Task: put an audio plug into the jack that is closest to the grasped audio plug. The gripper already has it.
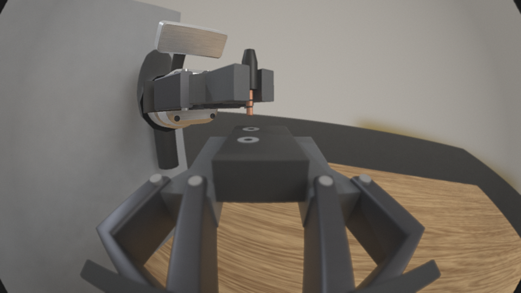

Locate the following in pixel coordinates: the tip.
(249, 115)
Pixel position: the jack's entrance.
(250, 129)
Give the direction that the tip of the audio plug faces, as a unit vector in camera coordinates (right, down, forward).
[0.01, 0.98, 0.20]
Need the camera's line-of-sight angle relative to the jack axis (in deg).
79
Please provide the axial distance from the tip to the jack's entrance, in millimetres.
6.7
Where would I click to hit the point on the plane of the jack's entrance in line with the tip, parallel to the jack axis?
(249, 127)
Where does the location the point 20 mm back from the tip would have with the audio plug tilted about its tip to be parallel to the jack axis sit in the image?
(249, 78)
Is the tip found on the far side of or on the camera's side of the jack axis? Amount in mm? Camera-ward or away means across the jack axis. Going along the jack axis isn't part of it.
Can't tell exactly from this view: somewhere between 5.0 mm to the camera's side and 7.0 mm to the far side. A closer look or another angle would help.
